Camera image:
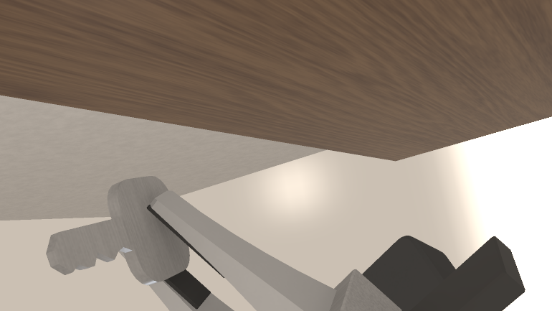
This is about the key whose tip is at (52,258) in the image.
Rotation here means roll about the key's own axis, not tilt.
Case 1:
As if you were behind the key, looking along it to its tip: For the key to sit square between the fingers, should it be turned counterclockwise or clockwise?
clockwise
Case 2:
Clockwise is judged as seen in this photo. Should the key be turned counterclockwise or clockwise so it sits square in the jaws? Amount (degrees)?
counterclockwise, 27°
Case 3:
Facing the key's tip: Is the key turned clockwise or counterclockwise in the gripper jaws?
clockwise
